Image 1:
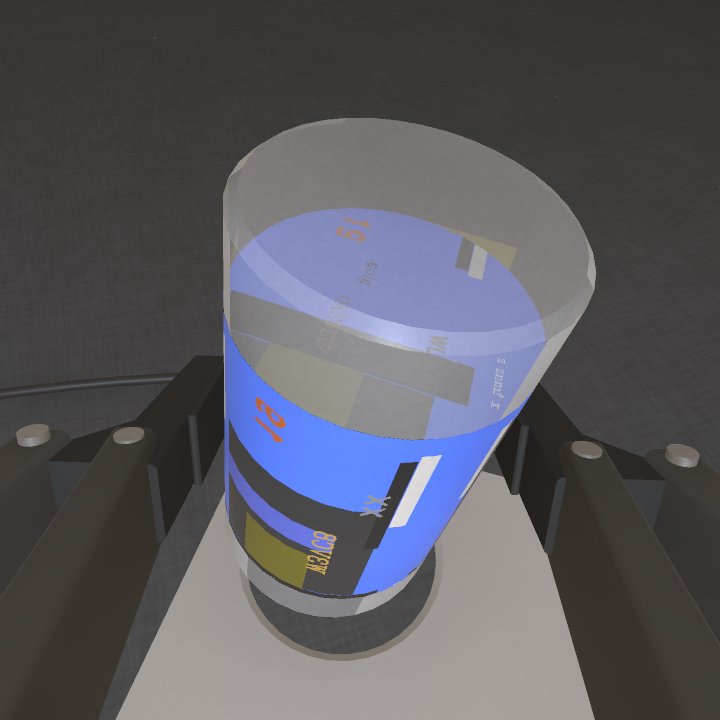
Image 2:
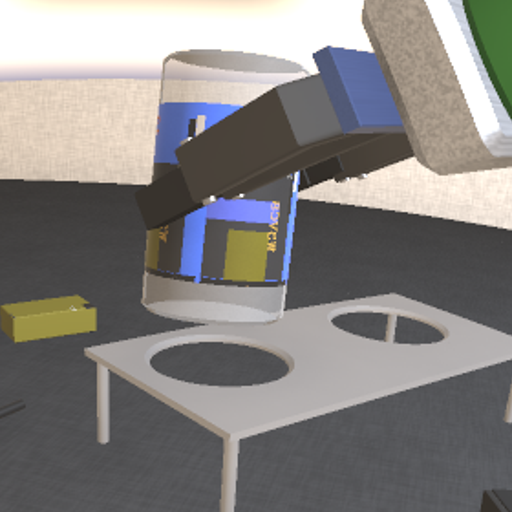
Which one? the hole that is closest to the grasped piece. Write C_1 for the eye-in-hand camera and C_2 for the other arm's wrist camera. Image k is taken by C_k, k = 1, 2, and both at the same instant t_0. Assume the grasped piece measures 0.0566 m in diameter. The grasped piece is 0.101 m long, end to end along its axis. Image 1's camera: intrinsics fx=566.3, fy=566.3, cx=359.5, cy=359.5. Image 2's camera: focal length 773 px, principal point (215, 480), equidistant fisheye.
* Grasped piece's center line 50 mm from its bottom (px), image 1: (359, 406)
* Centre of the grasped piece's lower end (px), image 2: (212, 312)
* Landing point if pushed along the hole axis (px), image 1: (328, 542)
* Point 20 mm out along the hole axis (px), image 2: (222, 311)
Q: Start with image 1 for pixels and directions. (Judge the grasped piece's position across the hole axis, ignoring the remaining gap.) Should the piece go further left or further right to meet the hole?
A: right
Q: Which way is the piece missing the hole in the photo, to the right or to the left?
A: It's missing it to the left.
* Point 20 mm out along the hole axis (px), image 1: (344, 520)
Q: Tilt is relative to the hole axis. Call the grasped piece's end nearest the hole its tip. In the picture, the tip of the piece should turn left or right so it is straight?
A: right
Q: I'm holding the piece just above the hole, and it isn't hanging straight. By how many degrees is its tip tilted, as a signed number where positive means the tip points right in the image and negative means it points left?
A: -7°
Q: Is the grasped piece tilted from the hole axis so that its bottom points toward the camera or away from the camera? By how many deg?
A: Toward, 2°
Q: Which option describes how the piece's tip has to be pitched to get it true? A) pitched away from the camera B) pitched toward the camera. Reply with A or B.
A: A
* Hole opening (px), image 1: (342, 548)
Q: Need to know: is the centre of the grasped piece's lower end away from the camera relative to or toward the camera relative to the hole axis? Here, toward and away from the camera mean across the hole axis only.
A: Away
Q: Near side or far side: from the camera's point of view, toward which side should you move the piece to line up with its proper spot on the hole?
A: Near side
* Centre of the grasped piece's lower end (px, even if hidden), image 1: (328, 513)
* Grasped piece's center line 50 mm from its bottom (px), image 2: (224, 188)
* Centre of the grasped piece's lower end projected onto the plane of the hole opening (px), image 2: (209, 359)
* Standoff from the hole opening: 20.3 mm
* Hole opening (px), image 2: (219, 358)
